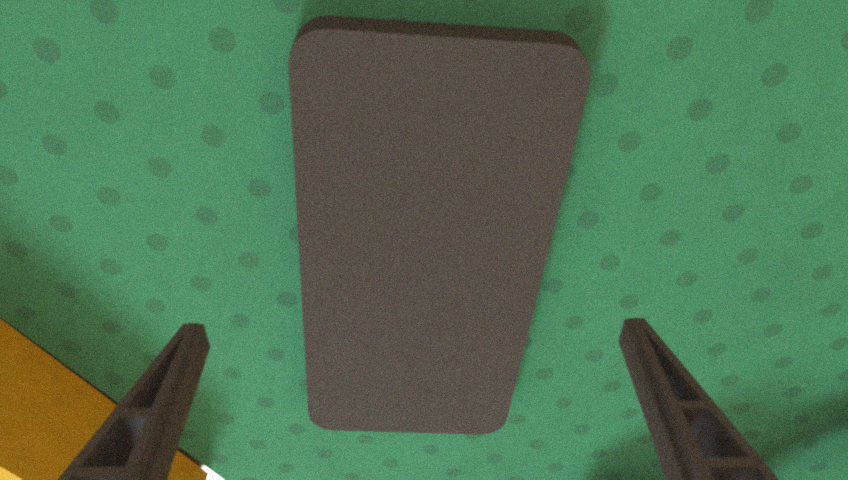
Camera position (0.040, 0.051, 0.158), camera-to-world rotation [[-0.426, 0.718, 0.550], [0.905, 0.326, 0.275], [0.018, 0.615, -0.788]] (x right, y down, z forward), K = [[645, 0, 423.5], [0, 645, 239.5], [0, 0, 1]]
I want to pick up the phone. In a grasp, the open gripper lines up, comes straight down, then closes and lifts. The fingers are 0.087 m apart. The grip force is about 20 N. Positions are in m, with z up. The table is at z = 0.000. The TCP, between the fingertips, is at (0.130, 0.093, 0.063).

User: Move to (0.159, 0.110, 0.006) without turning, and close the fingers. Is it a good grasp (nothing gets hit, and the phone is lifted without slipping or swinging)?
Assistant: Yes

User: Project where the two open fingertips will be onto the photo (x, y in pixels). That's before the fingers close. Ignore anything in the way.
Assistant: (285, 276) and (564, 273)

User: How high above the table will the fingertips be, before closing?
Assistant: 0.006 m
